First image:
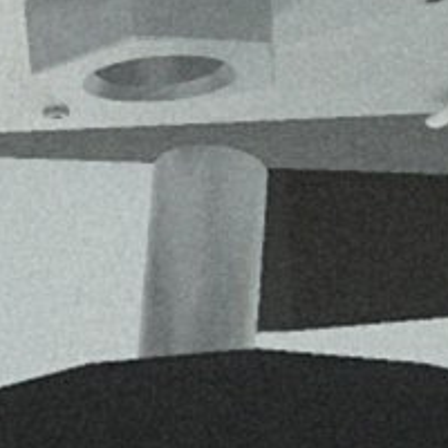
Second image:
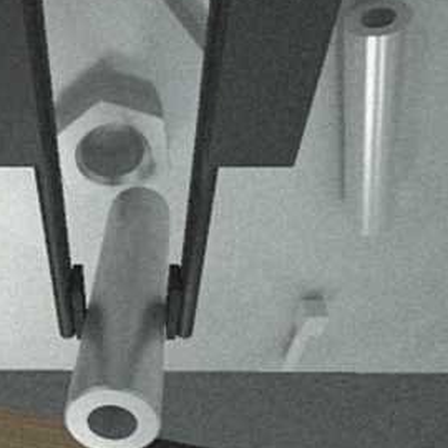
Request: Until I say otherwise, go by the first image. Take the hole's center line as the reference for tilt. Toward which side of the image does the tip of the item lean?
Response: Right

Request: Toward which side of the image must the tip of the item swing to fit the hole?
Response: Left

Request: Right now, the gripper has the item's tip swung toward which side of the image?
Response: Right

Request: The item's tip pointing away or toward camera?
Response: away

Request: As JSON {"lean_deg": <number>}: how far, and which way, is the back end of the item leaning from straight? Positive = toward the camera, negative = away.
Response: {"lean_deg": 16}

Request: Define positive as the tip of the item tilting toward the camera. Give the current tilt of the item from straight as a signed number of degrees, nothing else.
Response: -16

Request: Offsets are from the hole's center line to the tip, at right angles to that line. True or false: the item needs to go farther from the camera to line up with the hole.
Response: False

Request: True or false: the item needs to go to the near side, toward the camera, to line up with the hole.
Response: True

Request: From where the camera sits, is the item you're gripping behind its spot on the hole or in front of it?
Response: Behind

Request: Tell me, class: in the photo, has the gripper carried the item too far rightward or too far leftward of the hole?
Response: It has carried it too far rightward.
